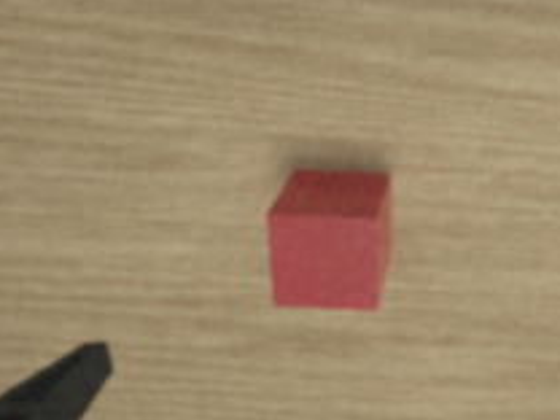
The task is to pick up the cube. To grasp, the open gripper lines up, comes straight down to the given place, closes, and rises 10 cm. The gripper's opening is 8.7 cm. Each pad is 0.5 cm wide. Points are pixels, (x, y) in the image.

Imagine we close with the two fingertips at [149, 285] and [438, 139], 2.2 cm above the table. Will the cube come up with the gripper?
No
